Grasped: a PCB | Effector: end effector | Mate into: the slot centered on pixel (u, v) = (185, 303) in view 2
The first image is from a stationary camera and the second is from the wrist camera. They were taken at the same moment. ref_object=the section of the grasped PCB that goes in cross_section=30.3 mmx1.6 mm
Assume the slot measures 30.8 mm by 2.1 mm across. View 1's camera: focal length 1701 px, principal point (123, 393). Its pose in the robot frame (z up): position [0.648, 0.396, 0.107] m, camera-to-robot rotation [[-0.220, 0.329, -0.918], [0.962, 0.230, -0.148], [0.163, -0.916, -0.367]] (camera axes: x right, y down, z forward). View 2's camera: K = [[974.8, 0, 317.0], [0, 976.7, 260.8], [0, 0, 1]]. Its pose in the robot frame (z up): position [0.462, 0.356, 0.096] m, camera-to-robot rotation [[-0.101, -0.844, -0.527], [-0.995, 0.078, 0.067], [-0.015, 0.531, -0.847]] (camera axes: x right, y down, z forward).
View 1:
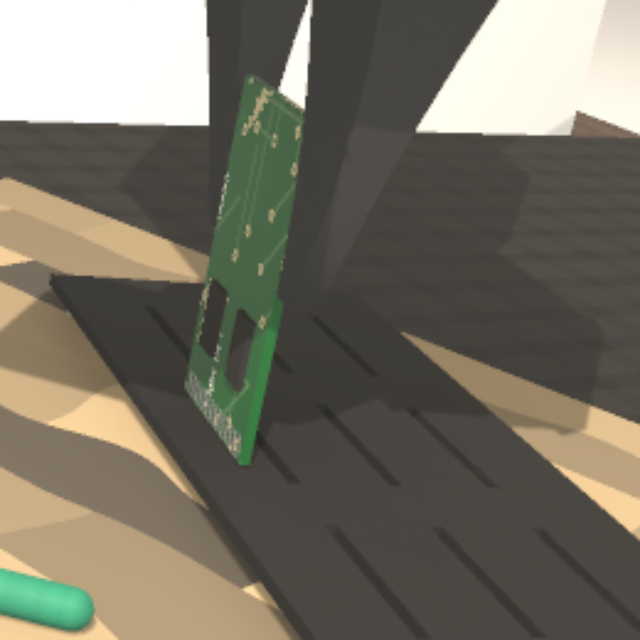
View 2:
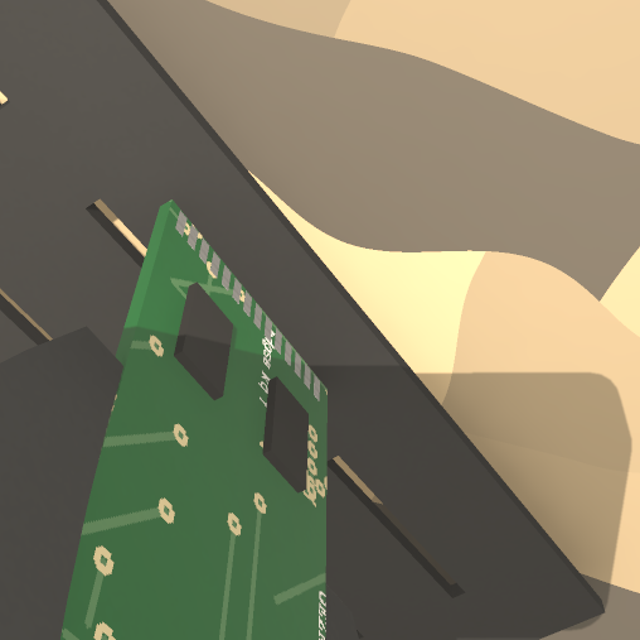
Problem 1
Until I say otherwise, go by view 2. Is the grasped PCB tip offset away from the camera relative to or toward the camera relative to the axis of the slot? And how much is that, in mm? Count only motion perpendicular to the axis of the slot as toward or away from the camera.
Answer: toward, 2 mm
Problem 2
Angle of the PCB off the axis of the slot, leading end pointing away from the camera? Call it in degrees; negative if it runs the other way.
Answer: -1
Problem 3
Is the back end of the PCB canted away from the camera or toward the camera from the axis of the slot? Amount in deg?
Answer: away, 1 deg
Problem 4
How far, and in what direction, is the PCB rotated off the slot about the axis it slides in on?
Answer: 3 degrees clockwise
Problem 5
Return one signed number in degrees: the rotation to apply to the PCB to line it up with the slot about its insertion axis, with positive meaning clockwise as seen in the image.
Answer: -3
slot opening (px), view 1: (258, 439)
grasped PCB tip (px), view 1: (214, 425)
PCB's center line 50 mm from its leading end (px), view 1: (278, 113)
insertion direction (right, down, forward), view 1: [-0.16, 0.92, 0.37]
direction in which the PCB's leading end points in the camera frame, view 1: [-0.17, 0.92, 0.35]
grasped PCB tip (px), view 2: (249, 302)
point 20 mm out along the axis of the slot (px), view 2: (157, 423)
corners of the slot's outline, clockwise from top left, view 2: (85, 208), (99, 198), (274, 387), (260, 395)
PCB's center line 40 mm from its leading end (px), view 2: (211, 605)
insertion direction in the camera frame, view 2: [0.02, -0.53, 0.85]
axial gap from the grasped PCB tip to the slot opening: 0 mm
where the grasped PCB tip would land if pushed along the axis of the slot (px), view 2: (249, 300)
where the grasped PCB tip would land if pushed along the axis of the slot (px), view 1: (214, 427)
